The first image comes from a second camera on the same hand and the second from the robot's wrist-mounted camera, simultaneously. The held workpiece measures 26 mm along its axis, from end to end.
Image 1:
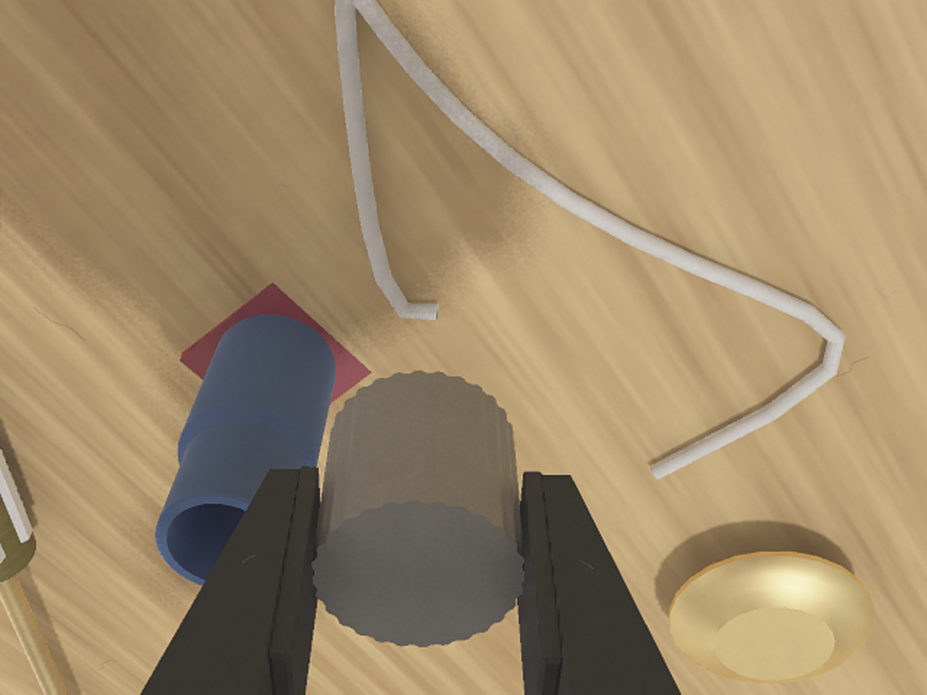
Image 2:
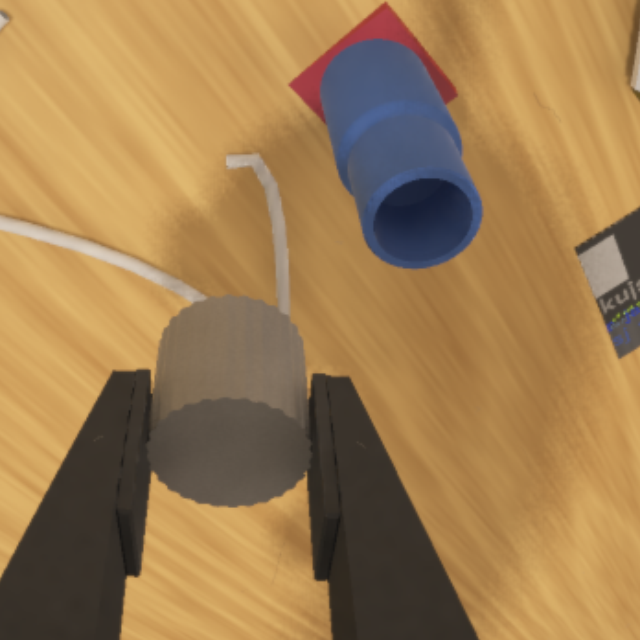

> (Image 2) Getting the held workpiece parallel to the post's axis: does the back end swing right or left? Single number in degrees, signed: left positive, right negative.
-1
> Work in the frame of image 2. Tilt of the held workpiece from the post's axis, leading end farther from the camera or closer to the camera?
farther
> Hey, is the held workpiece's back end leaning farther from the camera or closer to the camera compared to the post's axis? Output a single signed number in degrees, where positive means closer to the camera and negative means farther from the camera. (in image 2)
3
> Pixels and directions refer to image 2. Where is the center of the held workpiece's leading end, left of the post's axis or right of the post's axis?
left
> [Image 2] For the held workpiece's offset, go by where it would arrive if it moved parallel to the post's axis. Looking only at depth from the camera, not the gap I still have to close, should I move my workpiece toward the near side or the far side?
Toward the near side.
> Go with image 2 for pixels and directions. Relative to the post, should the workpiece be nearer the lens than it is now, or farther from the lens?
Nearer
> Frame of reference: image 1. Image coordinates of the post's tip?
(220, 544)
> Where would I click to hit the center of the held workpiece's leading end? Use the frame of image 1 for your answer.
(422, 444)
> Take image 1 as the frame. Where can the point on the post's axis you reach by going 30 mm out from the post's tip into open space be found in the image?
(175, 691)
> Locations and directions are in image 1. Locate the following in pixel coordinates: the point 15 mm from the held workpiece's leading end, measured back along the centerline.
(420, 515)
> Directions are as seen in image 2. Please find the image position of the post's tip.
(423, 221)
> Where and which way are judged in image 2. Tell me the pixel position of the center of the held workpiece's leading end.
(231, 352)
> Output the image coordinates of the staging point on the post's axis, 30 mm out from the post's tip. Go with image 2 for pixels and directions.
(462, 336)
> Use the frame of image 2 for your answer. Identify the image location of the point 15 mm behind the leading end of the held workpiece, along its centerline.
(230, 408)
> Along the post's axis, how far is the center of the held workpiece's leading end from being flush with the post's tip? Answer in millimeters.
5 mm
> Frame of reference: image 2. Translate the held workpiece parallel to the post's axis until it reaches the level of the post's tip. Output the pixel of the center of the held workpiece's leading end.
(231, 334)
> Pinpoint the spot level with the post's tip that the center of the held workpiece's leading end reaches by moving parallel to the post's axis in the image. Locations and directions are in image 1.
(423, 423)
